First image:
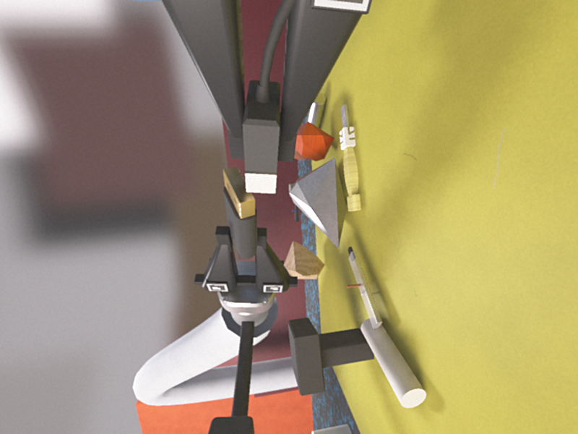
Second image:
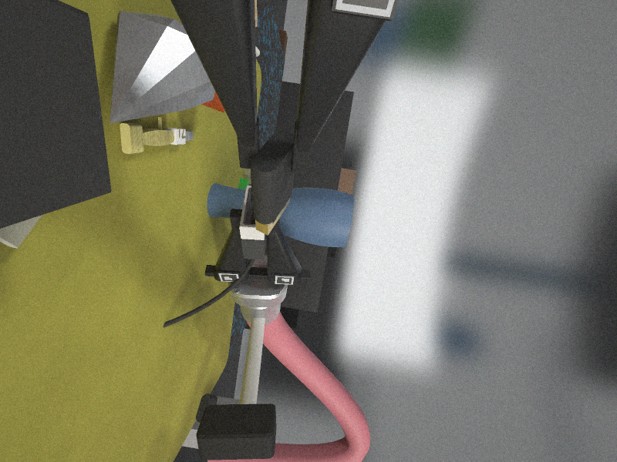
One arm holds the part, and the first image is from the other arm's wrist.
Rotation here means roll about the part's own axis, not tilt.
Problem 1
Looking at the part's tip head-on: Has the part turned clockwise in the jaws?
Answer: no
